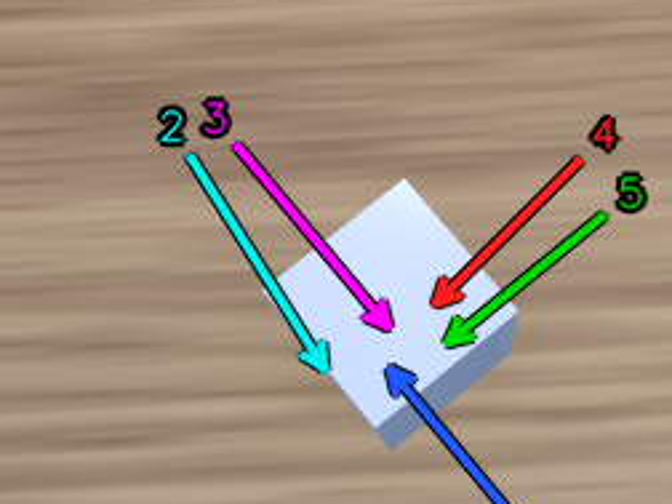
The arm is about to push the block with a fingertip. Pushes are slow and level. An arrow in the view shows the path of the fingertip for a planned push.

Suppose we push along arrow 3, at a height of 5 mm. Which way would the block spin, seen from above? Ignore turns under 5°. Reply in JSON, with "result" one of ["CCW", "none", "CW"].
{"result": "none"}
